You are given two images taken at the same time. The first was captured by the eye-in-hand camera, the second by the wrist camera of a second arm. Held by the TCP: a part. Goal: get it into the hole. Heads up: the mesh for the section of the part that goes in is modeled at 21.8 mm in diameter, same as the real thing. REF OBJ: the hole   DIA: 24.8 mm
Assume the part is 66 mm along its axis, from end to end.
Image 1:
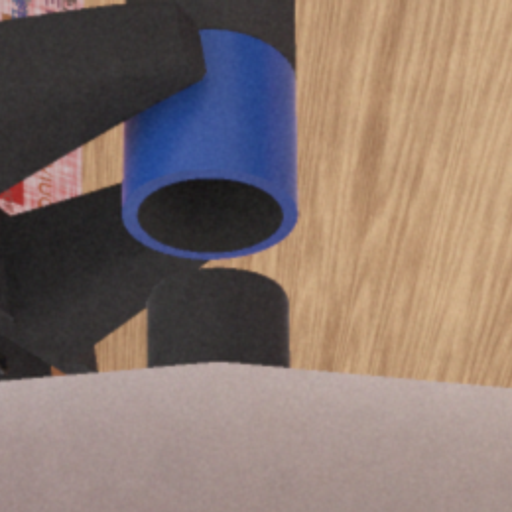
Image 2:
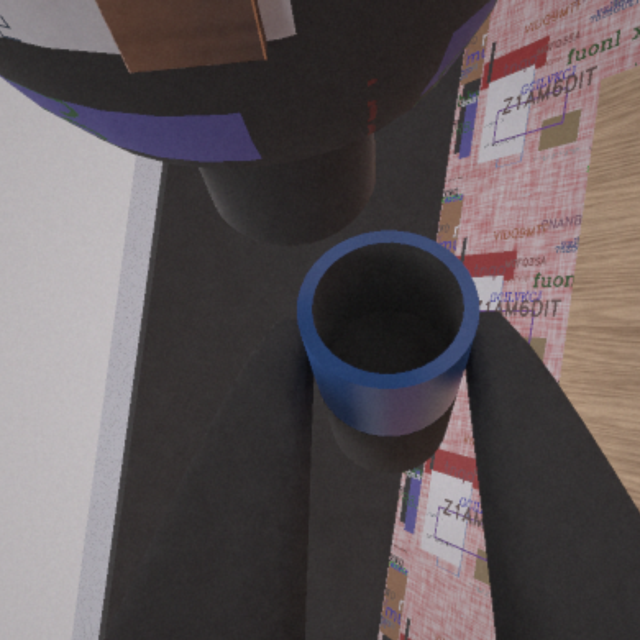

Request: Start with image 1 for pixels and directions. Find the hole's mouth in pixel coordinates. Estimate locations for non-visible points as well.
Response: [210, 218]
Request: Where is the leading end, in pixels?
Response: [218, 298]
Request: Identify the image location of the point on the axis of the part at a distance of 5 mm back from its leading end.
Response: [218, 329]
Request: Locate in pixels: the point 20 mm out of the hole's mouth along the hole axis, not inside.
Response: [210, 330]
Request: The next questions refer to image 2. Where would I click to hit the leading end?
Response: [294, 182]
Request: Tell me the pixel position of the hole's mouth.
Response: [387, 304]
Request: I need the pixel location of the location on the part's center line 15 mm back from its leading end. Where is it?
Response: [271, 80]
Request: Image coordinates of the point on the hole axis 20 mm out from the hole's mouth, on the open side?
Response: [386, 223]
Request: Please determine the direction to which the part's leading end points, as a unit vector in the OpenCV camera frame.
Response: [0.04, 0.39, 0.92]
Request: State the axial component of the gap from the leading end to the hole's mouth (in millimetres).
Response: 21 mm
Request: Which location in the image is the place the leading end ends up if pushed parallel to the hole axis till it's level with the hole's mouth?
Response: [314, 272]
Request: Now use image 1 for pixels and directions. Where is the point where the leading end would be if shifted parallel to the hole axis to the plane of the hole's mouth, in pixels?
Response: [217, 173]
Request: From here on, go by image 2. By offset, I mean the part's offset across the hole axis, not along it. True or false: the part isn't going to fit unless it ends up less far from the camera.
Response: True
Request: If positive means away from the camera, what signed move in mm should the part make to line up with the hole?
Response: -8 mm
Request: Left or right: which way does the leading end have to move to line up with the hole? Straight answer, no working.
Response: Right
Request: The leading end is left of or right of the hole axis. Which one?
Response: Left
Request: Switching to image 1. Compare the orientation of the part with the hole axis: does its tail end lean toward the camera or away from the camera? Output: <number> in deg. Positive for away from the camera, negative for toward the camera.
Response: 0
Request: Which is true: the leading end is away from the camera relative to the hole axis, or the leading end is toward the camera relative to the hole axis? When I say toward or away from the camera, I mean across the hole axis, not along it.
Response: Toward
